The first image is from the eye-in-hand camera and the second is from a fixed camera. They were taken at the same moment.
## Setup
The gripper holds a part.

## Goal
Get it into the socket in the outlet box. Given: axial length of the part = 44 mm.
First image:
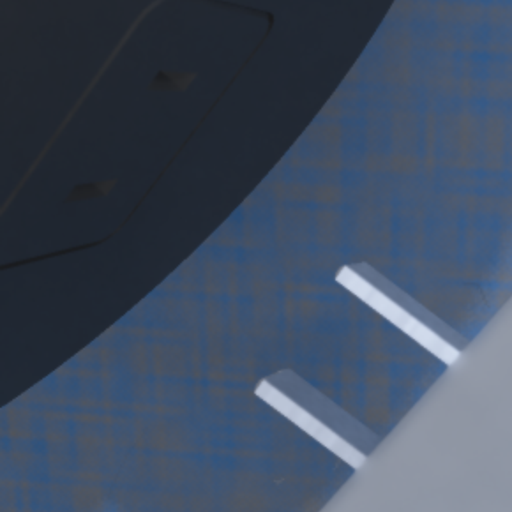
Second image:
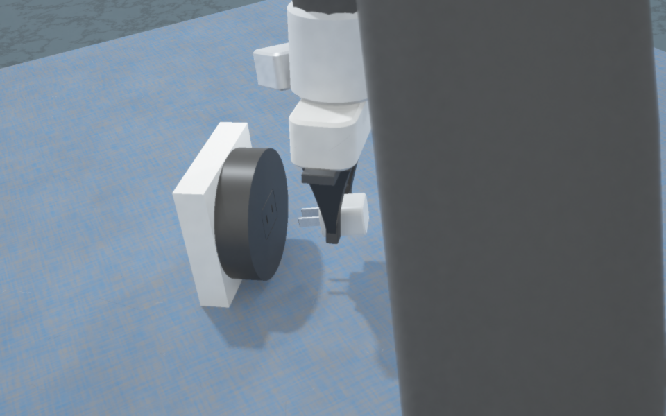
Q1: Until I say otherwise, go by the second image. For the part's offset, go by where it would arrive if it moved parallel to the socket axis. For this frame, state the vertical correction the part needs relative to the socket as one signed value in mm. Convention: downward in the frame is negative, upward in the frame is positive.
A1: +1.4 mm
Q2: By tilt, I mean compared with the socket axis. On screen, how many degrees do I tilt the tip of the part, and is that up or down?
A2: 6°, up
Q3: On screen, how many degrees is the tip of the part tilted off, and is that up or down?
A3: 6°, down
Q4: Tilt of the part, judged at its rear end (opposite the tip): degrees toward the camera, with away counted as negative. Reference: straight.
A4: -3°
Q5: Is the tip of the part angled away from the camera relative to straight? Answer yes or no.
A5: no
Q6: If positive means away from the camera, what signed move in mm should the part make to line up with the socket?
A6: +1.9 mm
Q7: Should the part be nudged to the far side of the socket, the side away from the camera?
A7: Yes
